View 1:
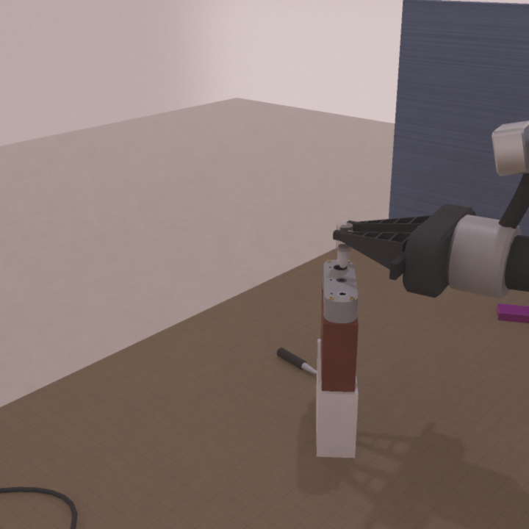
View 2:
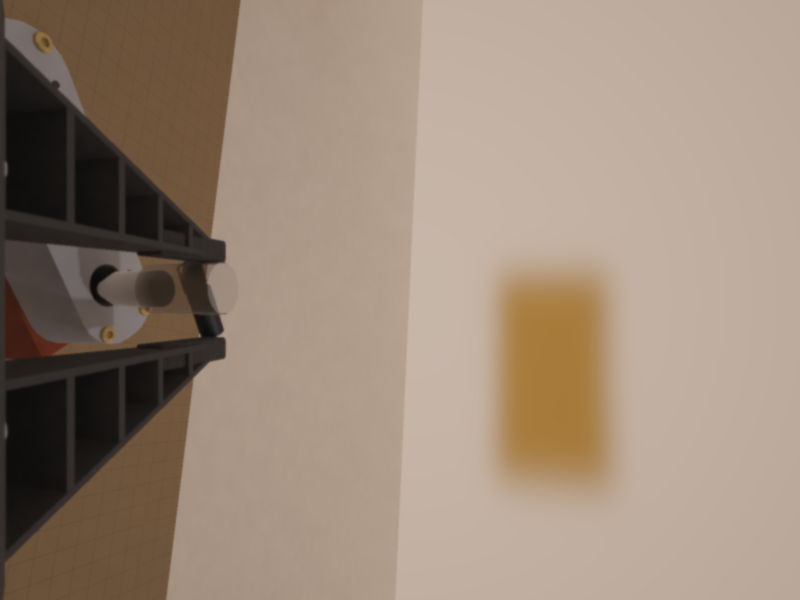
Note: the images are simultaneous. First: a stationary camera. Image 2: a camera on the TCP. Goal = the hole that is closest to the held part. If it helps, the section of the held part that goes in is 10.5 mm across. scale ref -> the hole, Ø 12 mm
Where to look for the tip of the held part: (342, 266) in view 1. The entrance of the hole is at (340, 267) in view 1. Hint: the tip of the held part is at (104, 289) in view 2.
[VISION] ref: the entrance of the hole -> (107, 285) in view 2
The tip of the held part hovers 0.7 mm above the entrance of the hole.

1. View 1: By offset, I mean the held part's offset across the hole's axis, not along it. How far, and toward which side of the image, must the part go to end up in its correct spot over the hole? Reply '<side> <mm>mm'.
left 2.3mm

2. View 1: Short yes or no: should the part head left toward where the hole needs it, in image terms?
Yes

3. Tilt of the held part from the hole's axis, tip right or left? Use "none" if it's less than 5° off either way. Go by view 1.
none
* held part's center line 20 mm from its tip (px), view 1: (343, 246)
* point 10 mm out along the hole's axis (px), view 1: (340, 257)
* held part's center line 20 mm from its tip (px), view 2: (160, 288)
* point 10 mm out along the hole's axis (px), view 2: (135, 285)
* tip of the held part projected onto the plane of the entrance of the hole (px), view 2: (102, 289)
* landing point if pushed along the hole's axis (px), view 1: (342, 267)
